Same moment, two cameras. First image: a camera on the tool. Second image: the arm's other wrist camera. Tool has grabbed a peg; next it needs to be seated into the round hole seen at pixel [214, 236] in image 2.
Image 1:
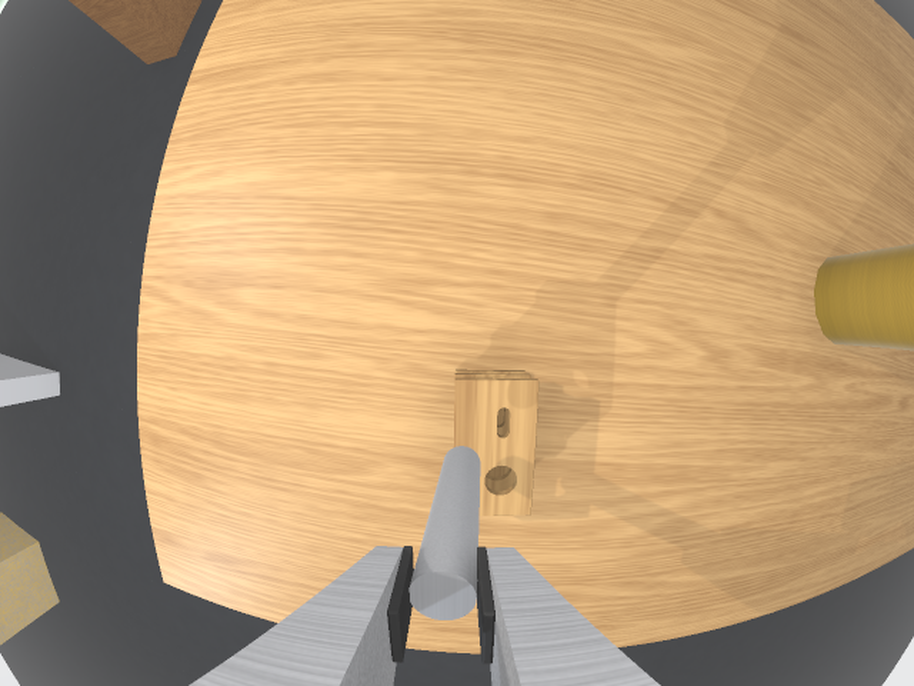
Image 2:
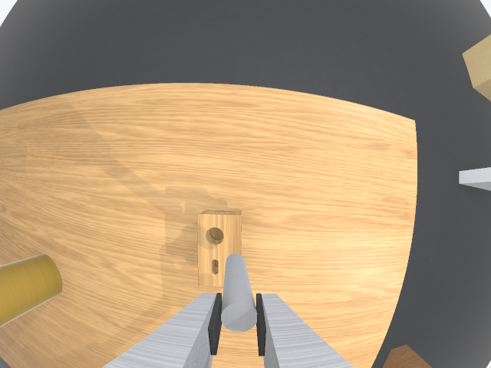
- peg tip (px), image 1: (462, 463)
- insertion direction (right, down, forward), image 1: [0.00, -0.04, 1.00]
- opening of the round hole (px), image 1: (501, 480)
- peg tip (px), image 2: (235, 262)
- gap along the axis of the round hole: 2.13 cm
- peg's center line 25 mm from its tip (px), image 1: (458, 489)
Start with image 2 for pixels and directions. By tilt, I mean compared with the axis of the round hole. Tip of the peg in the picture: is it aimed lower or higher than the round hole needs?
lower
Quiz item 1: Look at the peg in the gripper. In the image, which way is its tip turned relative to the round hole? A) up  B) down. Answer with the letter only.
B
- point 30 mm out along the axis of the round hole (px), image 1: (508, 508)
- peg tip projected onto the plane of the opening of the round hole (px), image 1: (461, 447)
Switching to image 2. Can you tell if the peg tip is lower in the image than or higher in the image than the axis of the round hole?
lower
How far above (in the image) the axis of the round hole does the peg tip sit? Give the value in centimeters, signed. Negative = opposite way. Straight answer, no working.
-1.68
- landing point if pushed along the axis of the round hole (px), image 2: (236, 255)
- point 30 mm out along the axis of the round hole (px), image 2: (209, 244)
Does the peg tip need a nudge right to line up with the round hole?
no
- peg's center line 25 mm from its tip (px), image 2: (236, 273)
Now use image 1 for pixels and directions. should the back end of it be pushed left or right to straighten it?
right
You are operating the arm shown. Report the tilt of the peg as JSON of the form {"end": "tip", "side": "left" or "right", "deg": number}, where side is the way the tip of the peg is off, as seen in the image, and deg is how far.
{"end": "tip", "side": "right", "deg": 4}
